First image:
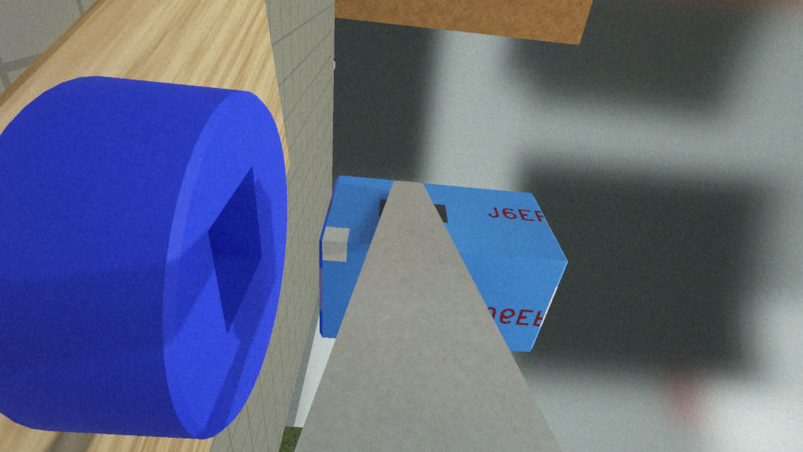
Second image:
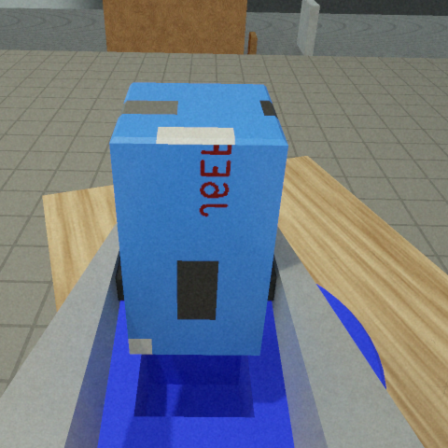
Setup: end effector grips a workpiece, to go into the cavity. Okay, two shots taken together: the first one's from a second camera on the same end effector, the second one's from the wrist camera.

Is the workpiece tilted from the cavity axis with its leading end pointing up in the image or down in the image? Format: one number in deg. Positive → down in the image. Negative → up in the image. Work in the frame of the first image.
0

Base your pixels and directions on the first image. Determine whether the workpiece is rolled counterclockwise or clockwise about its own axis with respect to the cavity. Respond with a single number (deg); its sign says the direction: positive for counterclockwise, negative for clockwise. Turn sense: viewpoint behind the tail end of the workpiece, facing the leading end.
0

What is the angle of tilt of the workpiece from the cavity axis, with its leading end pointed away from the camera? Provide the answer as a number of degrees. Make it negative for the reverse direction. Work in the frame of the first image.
0

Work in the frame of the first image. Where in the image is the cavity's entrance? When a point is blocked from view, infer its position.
(240, 246)

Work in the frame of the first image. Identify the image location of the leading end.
(328, 253)

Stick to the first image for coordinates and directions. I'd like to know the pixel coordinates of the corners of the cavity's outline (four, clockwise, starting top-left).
(252, 165), (261, 256), (227, 334), (207, 231)

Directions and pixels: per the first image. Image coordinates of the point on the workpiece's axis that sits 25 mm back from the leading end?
(411, 259)

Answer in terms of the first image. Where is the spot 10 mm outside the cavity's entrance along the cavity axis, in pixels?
(274, 249)

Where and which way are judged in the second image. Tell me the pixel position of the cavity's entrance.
(194, 367)

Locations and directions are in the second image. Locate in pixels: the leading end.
(194, 310)

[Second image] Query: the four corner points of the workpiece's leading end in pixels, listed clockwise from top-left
(144, 273), (245, 274), (255, 354), (133, 353)

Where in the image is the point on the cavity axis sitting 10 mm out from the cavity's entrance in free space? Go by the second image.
(194, 346)

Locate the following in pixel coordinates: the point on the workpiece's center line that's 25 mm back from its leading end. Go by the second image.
(196, 242)

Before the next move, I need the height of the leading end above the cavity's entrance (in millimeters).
25.6

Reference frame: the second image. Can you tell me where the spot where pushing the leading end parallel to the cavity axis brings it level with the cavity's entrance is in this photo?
(193, 366)

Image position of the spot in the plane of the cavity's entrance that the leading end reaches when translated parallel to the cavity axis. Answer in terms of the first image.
(240, 245)
